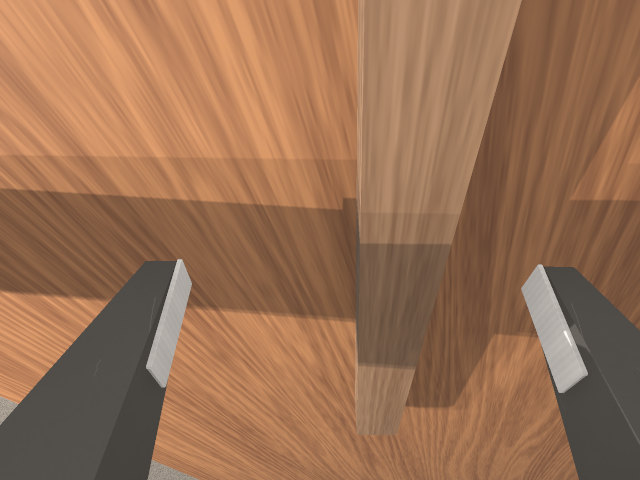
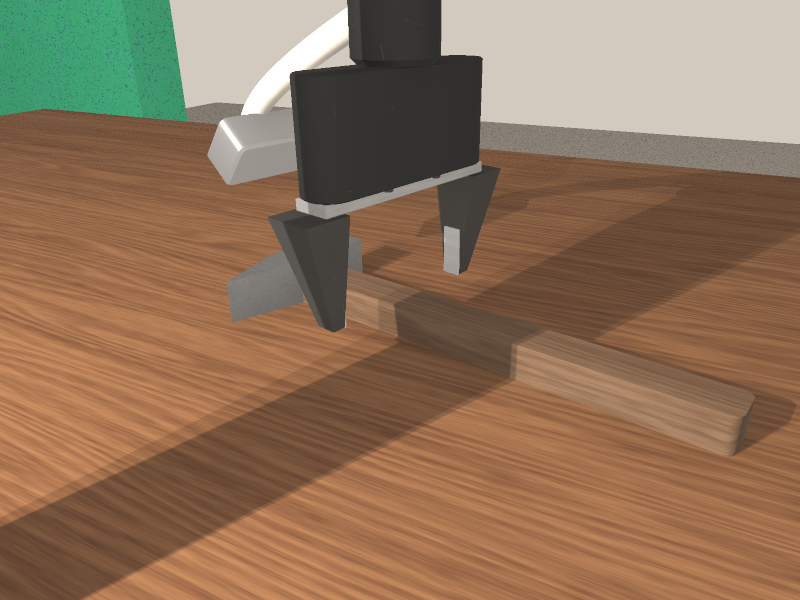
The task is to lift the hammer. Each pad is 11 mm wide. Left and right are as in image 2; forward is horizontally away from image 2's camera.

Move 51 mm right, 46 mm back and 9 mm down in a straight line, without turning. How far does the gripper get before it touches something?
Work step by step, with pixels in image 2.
Path of the gripper's tip: [399, 296] to [506, 352]
Height above the table: 25 mm to 16 mm
Nothing is in the way.
Answer: All the way
